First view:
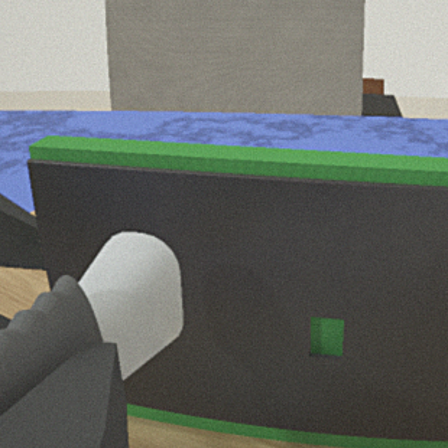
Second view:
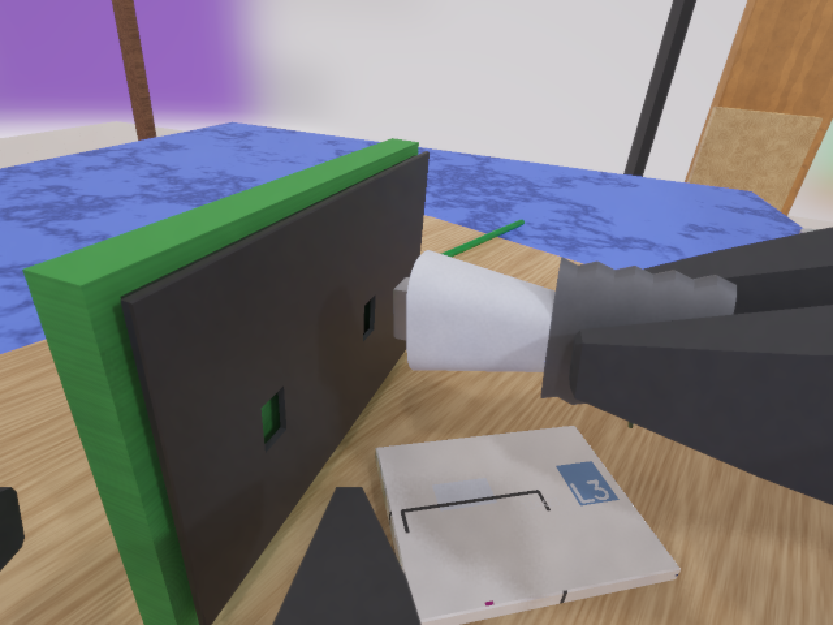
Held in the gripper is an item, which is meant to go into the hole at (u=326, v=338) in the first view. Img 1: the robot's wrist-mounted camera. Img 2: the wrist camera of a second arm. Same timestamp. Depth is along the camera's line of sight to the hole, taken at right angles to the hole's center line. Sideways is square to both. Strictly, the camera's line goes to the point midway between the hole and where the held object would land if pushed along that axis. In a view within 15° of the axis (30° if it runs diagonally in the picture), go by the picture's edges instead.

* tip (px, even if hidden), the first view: (151, 280)
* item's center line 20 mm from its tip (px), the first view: (119, 315)
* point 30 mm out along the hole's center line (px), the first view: (313, 401)
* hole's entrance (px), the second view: (369, 318)
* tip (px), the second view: (399, 307)
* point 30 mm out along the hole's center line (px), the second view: (442, 336)
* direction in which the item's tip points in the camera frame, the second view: [-0.94, -0.16, 0.31]
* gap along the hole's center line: 27.5 mm
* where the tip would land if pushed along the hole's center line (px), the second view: (308, 285)
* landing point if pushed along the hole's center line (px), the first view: (185, 235)
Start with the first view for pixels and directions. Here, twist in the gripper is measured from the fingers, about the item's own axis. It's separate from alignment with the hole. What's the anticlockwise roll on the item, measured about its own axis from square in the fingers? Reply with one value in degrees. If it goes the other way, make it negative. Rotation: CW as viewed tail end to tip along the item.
-2
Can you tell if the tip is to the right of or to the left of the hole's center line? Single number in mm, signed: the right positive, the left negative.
-53.0
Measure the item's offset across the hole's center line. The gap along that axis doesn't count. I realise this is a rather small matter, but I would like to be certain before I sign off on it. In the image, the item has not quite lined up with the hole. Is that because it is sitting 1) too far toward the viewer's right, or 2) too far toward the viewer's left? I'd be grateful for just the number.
2
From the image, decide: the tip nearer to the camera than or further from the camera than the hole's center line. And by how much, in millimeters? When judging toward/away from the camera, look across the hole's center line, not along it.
15.4 mm nearer
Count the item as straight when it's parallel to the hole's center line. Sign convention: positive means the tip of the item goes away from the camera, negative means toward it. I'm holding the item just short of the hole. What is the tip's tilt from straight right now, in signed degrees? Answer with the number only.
5
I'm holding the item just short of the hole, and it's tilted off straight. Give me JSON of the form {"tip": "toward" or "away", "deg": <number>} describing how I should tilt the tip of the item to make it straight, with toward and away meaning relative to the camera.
{"tip": "toward", "deg": 5}
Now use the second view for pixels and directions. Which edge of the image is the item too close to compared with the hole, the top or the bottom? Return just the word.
top
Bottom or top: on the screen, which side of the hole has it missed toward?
top
